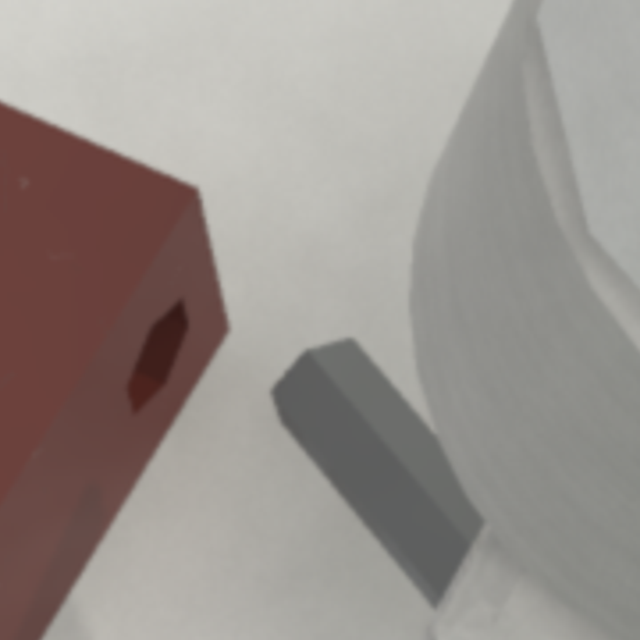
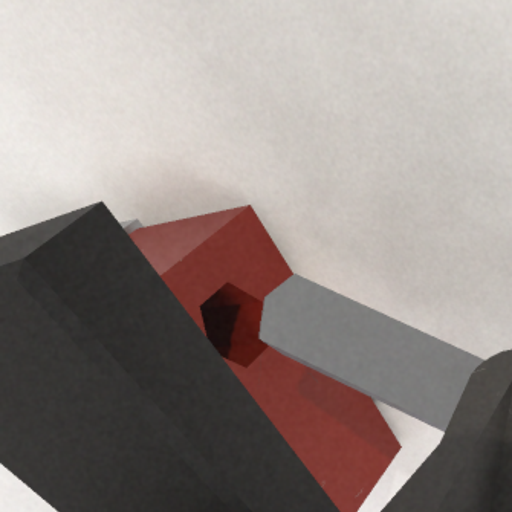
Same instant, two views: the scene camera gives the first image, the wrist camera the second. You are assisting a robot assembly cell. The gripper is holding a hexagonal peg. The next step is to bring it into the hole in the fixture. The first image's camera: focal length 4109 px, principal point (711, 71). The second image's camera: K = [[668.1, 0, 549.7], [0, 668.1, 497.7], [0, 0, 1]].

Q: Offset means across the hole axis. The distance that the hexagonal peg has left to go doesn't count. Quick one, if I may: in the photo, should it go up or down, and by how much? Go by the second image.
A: Down, 1 mm

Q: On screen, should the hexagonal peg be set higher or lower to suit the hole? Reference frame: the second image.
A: lower

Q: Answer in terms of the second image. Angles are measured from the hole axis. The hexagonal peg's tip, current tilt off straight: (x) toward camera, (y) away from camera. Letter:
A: x

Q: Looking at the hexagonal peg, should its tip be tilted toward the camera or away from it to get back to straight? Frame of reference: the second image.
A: away

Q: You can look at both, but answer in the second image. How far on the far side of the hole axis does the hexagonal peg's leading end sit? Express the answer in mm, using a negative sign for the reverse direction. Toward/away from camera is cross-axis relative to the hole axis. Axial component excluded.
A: -6

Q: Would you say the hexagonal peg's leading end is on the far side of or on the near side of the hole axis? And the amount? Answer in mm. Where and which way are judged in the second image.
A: 6 mm to the near side

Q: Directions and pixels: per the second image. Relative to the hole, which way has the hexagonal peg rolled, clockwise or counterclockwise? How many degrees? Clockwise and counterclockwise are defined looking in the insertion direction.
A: 1 deg clockwise

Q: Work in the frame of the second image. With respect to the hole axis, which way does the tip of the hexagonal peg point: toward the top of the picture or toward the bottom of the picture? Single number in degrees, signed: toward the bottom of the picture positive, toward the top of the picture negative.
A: -26

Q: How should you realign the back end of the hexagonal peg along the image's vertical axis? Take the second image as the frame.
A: Tilt it up
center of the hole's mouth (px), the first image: (158, 356)
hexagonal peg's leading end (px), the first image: (312, 374)
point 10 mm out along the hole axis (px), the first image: (231, 389)
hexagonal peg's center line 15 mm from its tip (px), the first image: (384, 460)
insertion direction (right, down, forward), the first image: [-0.90, -0.38, 0.22]
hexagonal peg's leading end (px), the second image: (283, 312)
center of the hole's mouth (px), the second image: (237, 325)
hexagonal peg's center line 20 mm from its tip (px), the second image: (387, 361)
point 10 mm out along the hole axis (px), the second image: (275, 322)
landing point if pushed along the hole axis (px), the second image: (207, 320)
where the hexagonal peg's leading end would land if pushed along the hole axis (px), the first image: (171, 311)
